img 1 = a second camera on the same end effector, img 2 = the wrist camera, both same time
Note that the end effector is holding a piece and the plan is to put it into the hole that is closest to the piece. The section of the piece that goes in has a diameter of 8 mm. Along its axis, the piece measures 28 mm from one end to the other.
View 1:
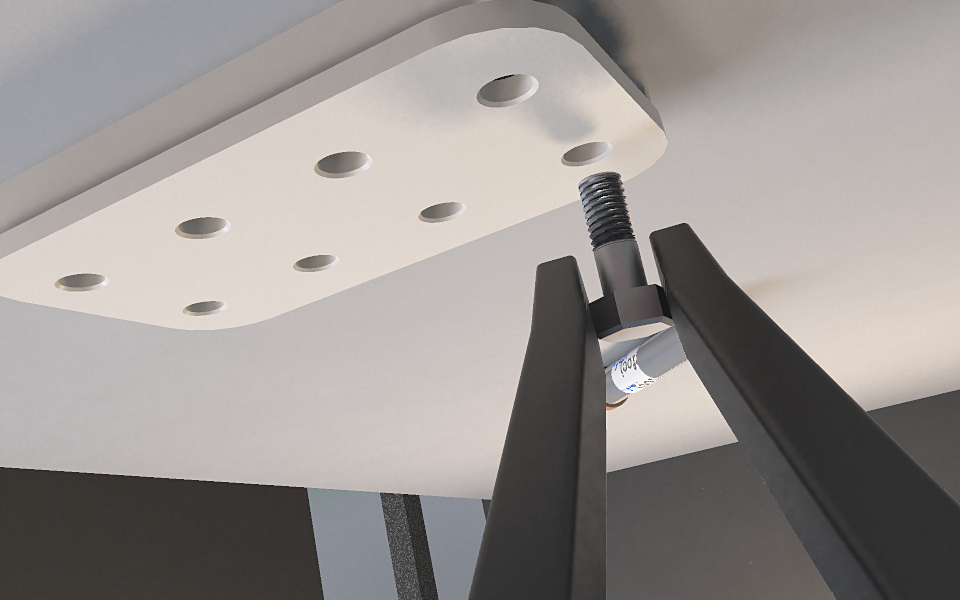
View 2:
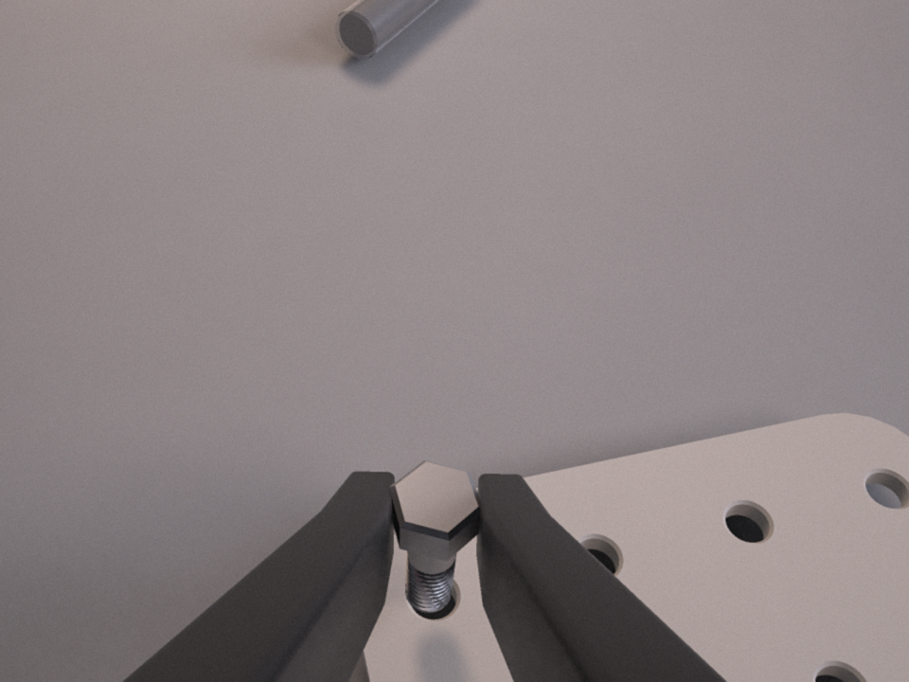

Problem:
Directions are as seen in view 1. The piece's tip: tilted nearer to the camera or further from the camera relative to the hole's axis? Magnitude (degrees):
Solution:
nearer, 1.8 degrees
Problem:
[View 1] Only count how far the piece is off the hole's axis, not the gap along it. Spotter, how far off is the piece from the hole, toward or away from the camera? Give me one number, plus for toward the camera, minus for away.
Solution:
+2.6 mm
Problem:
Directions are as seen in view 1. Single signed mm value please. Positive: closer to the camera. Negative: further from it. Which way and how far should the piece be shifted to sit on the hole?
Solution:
-2.6
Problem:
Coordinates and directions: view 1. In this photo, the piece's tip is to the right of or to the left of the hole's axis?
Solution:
right
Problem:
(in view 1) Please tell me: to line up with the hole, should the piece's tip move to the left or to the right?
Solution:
left
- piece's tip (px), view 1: (599, 180)
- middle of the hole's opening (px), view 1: (586, 154)
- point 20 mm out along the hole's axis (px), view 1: (613, 256)
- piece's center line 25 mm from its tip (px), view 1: (631, 315)
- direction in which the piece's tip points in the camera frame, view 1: [-0.19, -0.95, 0.24]
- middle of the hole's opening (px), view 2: (433, 595)
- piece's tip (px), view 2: (428, 591)
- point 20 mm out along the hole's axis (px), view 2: (436, 537)
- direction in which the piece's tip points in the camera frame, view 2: [-0.06, 0.70, 0.72]
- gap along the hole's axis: 6.4 mm
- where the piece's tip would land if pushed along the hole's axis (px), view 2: (427, 609)
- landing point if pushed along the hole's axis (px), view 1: (590, 147)
